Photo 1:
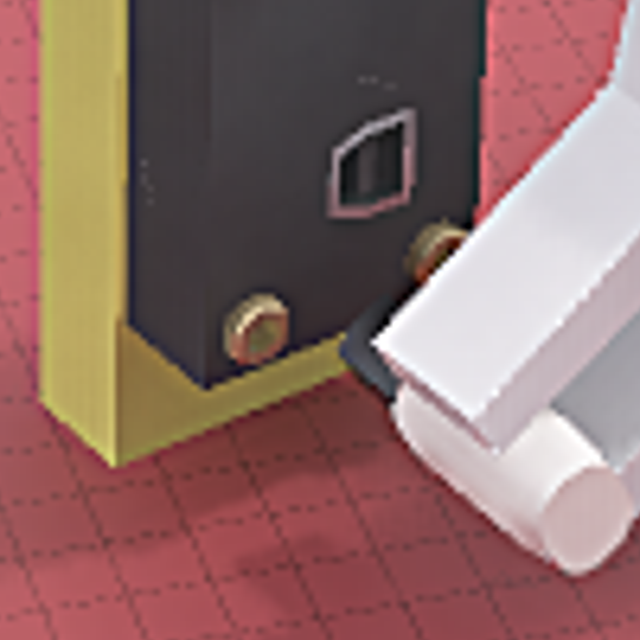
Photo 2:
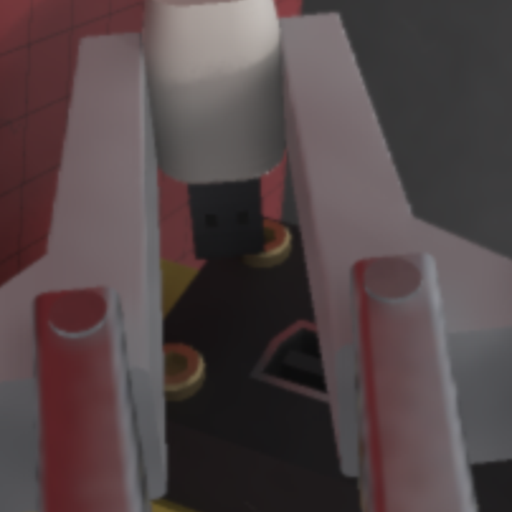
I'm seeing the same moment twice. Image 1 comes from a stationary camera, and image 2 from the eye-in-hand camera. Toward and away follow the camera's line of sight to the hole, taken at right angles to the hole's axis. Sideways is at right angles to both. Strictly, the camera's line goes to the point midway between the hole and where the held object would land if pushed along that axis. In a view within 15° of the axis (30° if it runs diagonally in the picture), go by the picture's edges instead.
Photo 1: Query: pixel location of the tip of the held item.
(372, 339)

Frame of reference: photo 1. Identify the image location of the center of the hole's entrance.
(371, 169)

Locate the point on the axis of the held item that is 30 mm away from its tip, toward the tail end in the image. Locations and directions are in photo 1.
(558, 495)

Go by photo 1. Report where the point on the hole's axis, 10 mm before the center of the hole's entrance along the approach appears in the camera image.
(433, 215)

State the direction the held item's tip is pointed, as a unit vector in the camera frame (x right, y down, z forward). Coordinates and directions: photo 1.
[-0.60, -0.36, 0.71]

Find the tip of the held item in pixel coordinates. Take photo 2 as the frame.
(228, 237)

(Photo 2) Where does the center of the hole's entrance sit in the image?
(312, 359)

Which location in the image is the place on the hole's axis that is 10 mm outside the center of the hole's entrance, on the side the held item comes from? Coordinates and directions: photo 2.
(308, 293)

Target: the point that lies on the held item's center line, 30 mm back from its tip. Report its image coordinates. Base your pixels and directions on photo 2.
(209, 16)

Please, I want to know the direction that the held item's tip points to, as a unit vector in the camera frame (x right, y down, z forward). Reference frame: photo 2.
[0.06, 0.87, 0.49]

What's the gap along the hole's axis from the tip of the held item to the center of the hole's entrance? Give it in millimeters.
8.8 mm

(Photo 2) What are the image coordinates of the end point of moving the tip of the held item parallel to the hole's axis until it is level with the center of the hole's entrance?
(233, 293)

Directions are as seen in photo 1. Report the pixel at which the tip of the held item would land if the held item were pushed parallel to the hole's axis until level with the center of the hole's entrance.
(319, 296)

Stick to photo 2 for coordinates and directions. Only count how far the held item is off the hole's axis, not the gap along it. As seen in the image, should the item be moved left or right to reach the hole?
Right

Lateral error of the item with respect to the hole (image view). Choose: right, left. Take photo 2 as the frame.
Left

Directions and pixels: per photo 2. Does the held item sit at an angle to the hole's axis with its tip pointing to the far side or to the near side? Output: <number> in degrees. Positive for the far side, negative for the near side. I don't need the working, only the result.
-1

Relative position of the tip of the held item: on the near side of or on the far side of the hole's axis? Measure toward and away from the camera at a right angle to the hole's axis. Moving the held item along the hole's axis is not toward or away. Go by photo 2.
far side

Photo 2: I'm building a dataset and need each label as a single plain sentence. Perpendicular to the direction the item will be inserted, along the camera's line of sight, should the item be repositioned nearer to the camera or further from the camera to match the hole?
It should be repositioned nearer to the camera.

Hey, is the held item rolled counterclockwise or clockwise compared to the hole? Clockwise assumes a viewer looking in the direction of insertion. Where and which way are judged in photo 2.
counterclockwise
